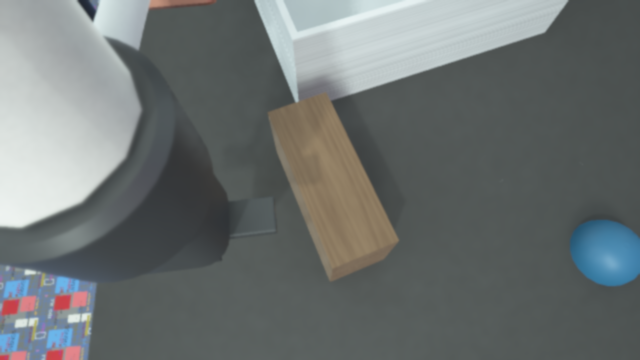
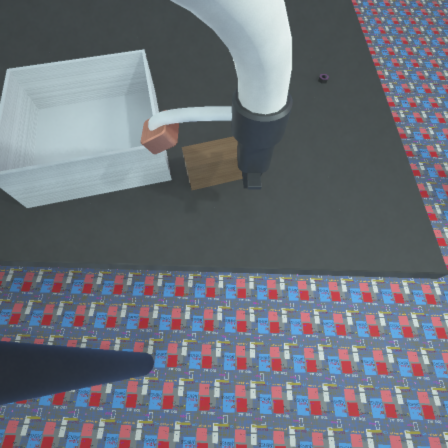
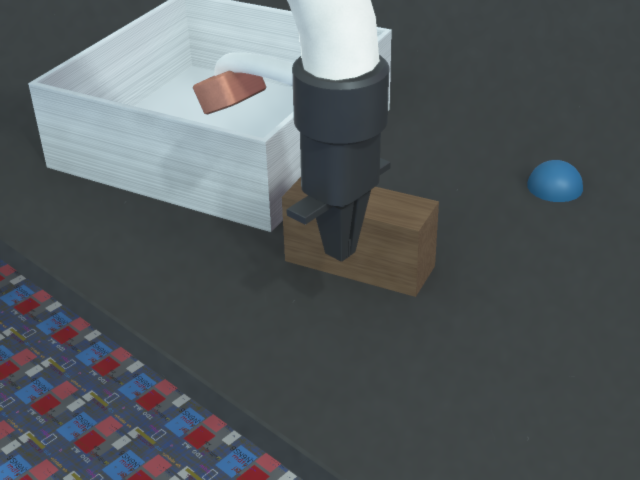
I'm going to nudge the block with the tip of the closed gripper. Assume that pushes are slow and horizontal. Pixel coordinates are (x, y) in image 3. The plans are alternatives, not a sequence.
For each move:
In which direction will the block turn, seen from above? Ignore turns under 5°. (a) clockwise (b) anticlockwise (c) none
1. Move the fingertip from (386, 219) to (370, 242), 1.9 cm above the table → a
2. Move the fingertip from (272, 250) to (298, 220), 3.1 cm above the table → a
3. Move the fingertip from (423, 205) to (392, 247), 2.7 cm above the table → a
